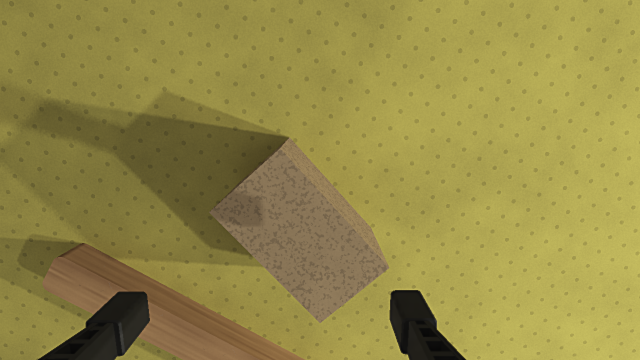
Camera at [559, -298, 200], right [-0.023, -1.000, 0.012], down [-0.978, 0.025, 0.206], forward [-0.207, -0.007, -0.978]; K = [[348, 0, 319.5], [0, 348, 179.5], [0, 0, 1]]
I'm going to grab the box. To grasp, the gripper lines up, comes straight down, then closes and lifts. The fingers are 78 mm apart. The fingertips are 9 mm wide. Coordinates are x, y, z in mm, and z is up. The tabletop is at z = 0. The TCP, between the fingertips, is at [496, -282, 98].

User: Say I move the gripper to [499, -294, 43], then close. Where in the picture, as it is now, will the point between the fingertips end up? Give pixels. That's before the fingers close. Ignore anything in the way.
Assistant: [309, 236]

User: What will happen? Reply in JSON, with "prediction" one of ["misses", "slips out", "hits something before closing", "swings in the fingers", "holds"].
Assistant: {"prediction": "holds"}
